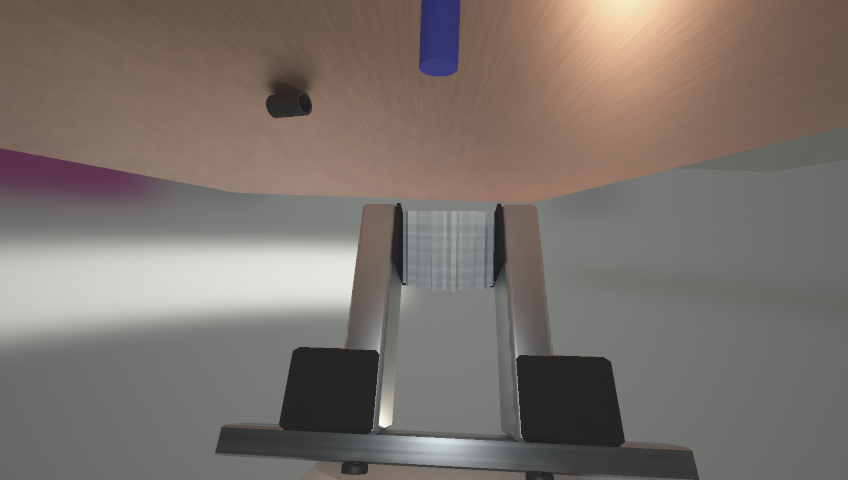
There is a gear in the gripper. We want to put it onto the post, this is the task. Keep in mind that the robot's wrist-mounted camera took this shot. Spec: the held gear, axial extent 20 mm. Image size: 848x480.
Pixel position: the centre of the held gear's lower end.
(448, 211)
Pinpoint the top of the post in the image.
(438, 68)
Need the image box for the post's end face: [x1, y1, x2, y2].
[418, 58, 457, 76]
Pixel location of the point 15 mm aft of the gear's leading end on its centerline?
(448, 264)
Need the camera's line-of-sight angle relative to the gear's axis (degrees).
90°
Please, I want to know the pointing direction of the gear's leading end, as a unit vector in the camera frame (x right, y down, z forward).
[0.01, -1.00, -0.08]
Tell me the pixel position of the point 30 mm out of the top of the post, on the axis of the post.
(434, 182)
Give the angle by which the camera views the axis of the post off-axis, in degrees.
65°
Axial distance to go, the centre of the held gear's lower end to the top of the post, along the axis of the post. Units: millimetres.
37 mm
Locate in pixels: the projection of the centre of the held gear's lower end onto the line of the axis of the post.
(433, 209)
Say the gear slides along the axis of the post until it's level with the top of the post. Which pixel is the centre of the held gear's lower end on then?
(454, 77)
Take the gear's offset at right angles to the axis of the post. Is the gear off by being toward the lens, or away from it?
Away from the lens, 5 mm.
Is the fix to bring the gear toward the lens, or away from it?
Toward the lens, 5 mm.
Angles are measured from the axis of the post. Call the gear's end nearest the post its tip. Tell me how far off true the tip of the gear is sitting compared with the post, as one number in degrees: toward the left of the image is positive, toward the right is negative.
2°
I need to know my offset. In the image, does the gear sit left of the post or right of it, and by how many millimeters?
Right of it, 4 mm
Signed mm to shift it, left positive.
4 mm
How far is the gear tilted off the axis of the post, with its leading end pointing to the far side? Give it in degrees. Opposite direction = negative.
-3
